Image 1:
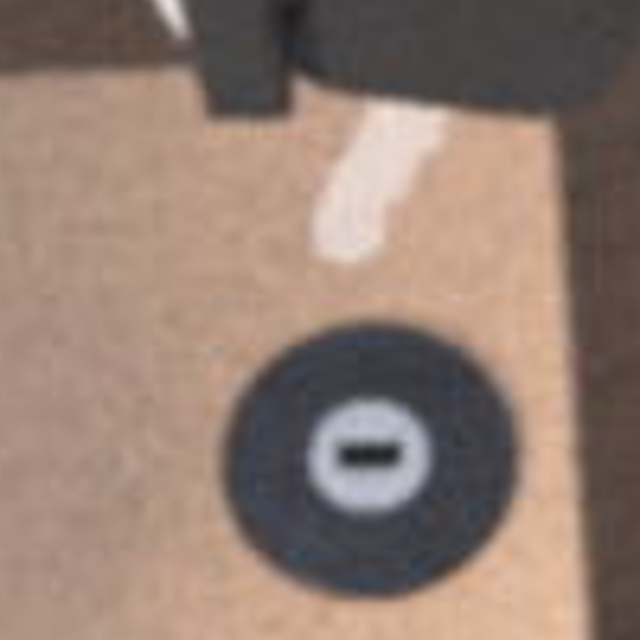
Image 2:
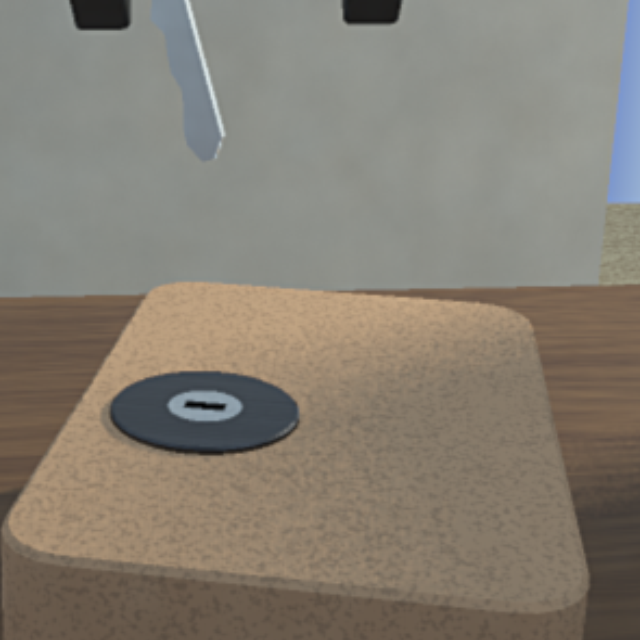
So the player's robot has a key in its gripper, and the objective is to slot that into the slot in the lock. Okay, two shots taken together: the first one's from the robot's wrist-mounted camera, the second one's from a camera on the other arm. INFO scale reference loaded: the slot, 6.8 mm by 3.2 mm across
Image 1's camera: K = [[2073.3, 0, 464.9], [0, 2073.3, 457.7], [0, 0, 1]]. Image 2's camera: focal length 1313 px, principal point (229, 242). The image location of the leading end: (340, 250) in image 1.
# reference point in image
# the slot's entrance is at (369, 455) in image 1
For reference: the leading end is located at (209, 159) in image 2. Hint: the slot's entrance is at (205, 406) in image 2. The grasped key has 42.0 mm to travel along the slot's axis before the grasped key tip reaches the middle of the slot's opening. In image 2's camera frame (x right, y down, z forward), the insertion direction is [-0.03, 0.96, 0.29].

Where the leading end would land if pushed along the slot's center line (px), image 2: (202, 412)
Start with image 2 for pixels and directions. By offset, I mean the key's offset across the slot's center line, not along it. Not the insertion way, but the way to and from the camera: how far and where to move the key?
2 mm farther from the camera
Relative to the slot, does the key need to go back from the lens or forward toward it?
Back from the lens, 2 mm.
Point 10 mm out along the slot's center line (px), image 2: (206, 349)
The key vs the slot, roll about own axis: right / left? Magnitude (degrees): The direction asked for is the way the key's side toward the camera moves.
Left, 2 deg
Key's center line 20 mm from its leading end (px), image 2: (174, 31)
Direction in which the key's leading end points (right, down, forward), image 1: [-0.28, 0.33, 0.90]
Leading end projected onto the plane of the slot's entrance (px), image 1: (368, 433)
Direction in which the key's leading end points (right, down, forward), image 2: [0.26, 0.94, 0.21]
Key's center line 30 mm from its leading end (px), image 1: (435, 78)
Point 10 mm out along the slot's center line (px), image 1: (363, 419)
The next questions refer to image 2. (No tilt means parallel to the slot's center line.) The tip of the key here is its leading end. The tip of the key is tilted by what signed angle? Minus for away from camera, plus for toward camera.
+5°
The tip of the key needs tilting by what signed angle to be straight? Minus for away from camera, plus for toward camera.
-5°
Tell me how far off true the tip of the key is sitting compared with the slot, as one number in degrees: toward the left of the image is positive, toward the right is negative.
-17°
